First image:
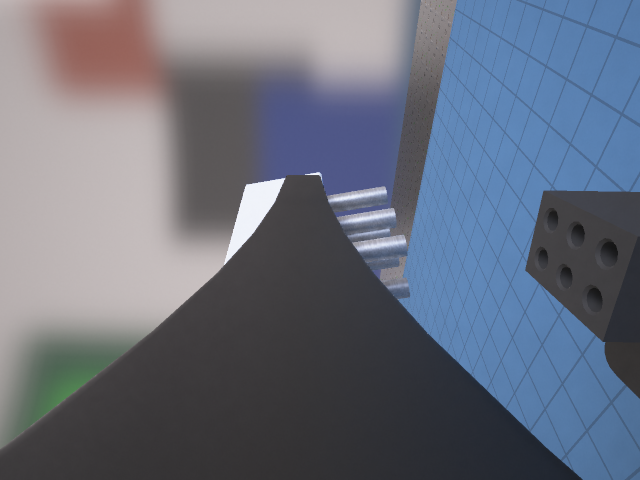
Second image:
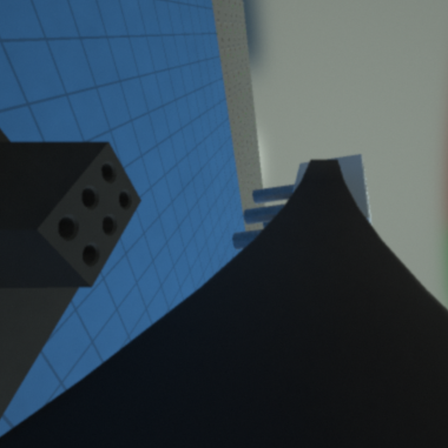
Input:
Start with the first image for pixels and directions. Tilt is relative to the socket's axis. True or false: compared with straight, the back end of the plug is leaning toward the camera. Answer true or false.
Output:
false
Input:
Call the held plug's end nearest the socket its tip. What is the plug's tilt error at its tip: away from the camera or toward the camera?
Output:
The tip is off by 3.9° toward the camera.
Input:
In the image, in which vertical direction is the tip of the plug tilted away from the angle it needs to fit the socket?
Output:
Up
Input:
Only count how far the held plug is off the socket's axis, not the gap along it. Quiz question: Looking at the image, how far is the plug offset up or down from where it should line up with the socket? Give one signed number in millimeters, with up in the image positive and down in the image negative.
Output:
+2.7 mm
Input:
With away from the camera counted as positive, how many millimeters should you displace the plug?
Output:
3.7 mm
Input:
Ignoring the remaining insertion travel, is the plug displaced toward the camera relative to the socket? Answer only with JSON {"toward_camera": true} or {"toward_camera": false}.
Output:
{"toward_camera": true}
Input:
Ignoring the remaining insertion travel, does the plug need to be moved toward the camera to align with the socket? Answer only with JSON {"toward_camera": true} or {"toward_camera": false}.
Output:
{"toward_camera": false}
